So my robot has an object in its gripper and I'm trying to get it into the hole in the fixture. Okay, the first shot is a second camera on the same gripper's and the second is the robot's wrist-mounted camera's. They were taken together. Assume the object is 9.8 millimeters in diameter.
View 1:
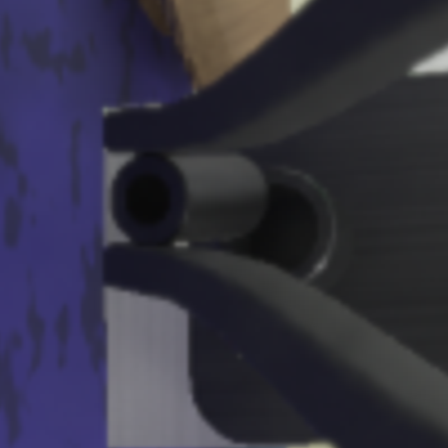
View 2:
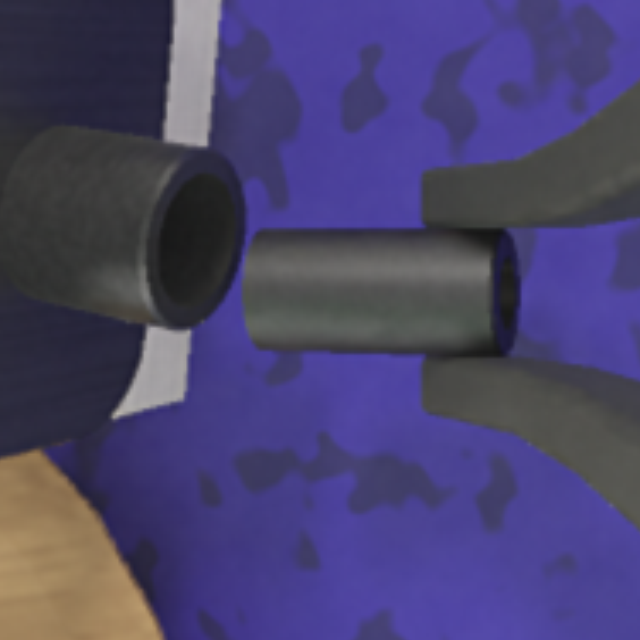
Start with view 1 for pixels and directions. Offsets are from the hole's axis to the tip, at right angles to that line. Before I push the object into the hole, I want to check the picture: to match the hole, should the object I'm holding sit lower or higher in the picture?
lower

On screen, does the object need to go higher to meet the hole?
No

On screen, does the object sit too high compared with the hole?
Yes

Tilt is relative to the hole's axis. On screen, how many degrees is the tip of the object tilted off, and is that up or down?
8°, up

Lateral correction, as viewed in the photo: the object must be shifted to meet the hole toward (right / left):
Right

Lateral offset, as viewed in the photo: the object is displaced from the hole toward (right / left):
Left

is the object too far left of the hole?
yes

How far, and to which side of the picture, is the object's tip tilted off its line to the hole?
12° to the right
